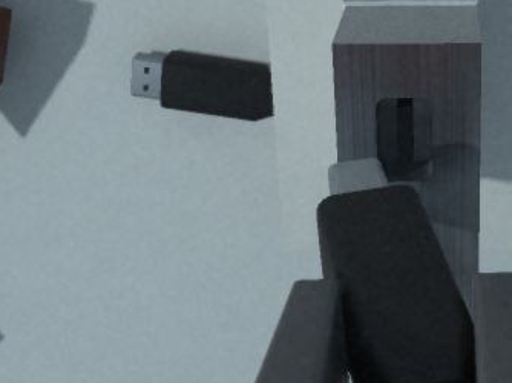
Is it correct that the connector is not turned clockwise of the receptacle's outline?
Yes

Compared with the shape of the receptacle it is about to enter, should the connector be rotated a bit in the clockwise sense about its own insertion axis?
Yes

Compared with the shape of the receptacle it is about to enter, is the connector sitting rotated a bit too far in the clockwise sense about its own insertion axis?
No

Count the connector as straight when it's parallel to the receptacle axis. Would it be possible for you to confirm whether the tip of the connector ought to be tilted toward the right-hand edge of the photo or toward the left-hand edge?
It ought to be tilted toward the right-hand edge.

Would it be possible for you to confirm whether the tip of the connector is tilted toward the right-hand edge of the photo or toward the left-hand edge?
It is tilted toward the left-hand edge.

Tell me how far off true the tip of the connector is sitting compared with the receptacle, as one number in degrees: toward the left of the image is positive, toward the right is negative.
16.0°

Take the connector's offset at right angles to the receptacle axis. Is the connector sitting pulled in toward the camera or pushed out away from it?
Pushed out away from the camera, 5.0 mm.

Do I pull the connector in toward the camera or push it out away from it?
Pull it in toward the camera, 5.0 mm.

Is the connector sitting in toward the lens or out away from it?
out

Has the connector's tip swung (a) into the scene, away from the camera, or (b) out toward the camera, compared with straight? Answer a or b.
b

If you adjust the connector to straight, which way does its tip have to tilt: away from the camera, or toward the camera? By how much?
Away from the camera, 10.8 degrees

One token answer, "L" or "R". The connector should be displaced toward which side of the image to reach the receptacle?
R

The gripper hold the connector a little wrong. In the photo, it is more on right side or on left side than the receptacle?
Left side

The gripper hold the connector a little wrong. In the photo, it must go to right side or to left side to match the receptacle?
Right side
